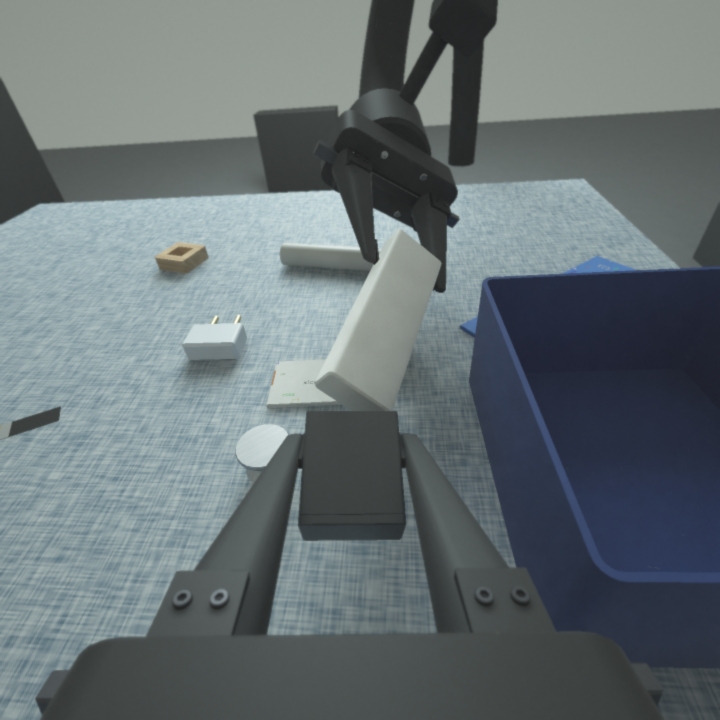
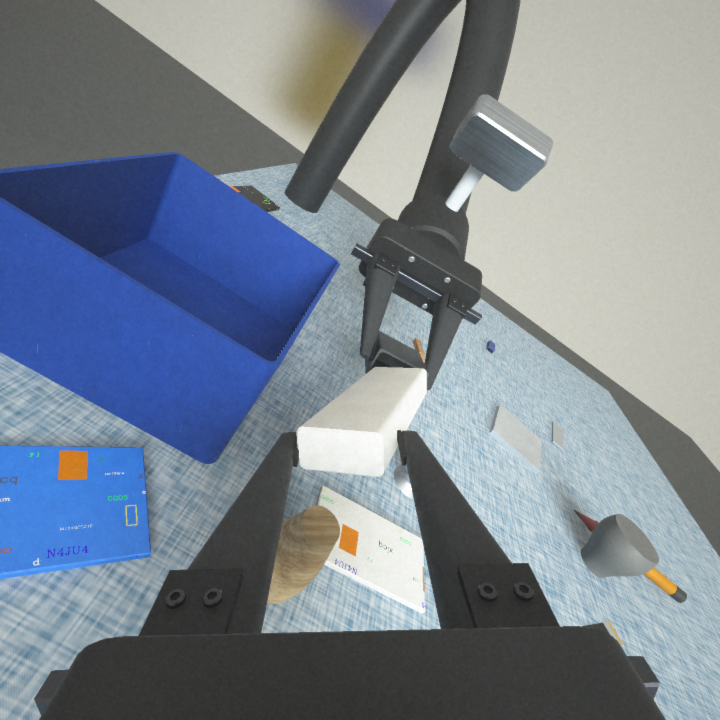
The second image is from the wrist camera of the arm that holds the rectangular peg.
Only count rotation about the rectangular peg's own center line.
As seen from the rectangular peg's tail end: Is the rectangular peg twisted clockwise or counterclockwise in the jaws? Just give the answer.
Counterclockwise

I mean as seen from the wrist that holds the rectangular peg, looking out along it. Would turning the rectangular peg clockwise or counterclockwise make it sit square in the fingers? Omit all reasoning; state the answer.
Clockwise

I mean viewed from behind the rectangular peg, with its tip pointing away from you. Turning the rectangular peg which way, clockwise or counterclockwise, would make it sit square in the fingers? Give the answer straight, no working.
Clockwise
